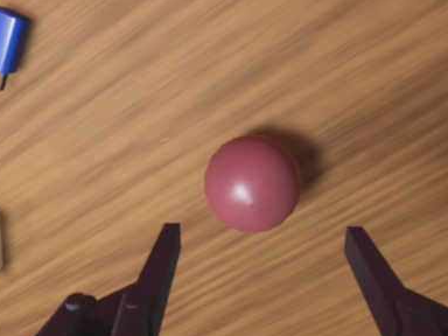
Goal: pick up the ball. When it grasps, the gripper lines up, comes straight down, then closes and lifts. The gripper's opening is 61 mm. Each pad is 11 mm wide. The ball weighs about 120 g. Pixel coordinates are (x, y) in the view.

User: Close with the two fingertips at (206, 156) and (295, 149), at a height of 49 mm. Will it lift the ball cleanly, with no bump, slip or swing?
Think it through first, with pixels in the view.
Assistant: Way in: clear.
The fingers overlap it by 14 mm from their tips.
They meet a corner or a slope.
That's too steep for friction to hold.
Answer: No
